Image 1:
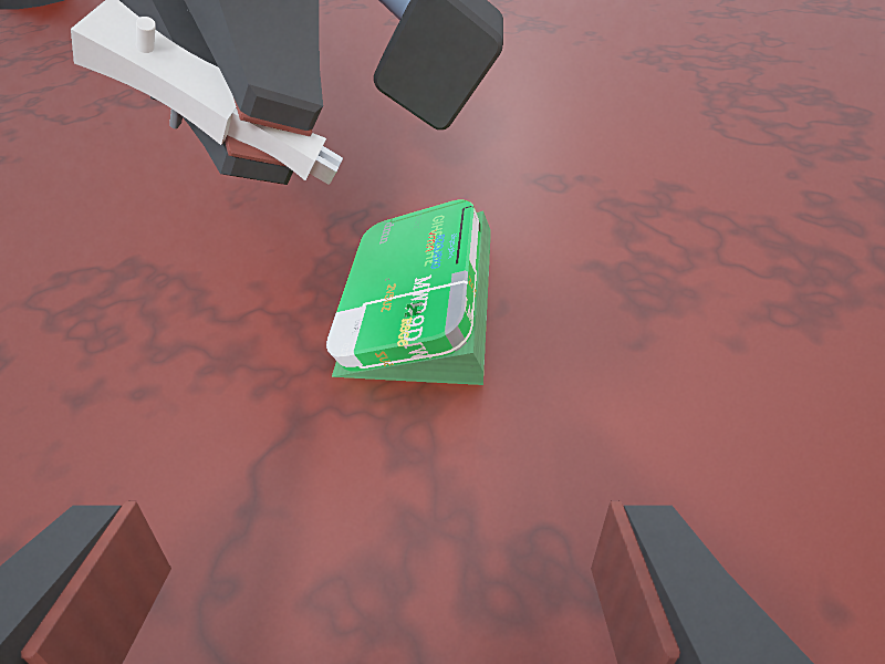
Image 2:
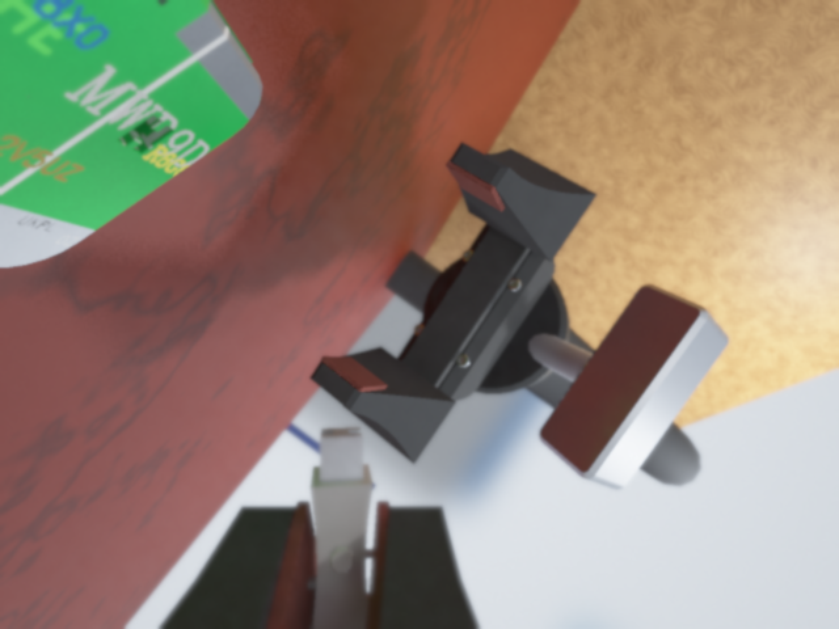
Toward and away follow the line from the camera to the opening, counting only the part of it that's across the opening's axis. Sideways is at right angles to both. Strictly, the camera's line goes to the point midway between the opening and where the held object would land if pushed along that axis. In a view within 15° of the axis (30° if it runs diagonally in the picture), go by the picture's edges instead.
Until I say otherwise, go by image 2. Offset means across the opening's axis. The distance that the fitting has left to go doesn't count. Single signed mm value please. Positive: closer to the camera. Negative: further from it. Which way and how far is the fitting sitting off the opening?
3.0

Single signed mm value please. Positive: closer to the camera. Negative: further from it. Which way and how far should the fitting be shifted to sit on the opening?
-3.0

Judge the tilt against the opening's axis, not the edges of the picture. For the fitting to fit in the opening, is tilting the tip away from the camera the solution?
Yes

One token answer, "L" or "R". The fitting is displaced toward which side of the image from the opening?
L

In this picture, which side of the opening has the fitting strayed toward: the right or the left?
It has strayed toward the left.

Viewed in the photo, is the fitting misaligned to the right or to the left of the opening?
Left

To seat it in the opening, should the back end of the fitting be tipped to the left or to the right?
right

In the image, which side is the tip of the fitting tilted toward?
Right

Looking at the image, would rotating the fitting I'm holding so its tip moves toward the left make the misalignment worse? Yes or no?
No
